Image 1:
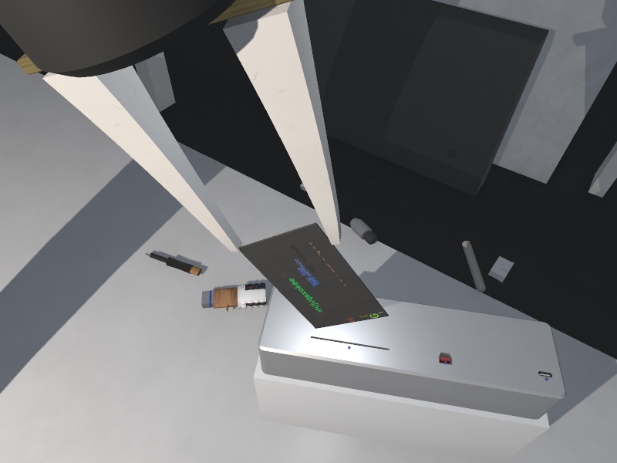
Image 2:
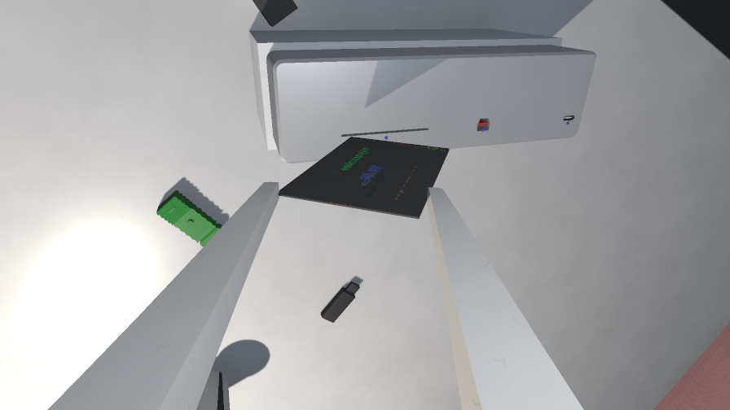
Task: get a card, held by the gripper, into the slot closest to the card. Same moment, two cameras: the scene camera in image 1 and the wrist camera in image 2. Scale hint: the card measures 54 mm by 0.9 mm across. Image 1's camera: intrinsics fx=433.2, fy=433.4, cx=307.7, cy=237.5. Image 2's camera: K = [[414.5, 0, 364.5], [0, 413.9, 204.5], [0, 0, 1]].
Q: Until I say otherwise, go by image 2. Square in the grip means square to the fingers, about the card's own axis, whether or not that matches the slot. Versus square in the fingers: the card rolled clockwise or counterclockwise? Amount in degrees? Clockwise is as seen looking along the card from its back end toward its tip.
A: Clockwise, 0.8°
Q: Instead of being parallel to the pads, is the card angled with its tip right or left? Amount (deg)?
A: Right, 15.6°
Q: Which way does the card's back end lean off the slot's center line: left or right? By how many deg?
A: Left, 34.2°
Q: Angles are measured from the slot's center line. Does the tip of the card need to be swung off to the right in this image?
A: No.
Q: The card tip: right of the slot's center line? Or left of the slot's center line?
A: Left
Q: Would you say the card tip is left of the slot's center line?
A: Yes
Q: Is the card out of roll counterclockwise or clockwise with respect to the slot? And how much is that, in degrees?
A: Clockwise, 1.4°
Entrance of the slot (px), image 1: (349, 343)
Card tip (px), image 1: (350, 322)
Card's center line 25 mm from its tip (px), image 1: (331, 300)
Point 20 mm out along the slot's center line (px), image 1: (352, 328)
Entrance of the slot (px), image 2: (386, 132)
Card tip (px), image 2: (398, 143)
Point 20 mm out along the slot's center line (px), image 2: (398, 142)
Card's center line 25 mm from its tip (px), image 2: (387, 156)
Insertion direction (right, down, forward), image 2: [-0.29, -0.44, 0.85]
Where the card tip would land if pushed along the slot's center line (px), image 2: (383, 129)
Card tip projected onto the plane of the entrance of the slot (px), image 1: (347, 340)
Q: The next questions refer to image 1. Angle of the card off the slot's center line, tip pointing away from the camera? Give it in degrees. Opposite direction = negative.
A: -0.5
